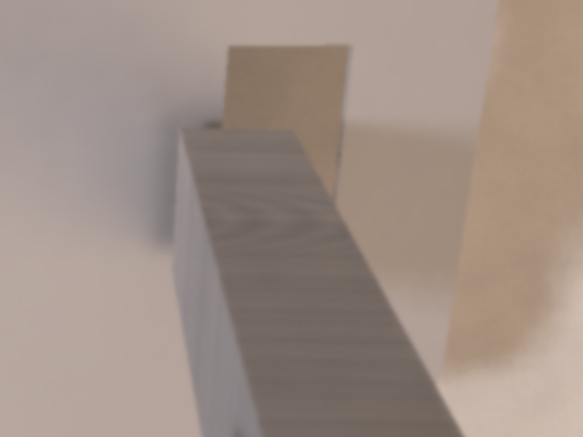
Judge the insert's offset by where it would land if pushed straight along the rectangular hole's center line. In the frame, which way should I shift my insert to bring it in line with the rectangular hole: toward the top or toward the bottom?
top

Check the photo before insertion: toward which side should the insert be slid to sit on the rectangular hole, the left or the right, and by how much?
The right, 10.7 mm

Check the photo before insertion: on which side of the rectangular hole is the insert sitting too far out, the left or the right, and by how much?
The left, 10.7 mm

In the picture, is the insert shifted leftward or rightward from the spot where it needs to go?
It's shifted leftward.

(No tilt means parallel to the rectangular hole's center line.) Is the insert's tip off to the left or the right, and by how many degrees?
The right, 12°

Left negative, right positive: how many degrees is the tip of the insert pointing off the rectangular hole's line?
12°

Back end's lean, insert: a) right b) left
b
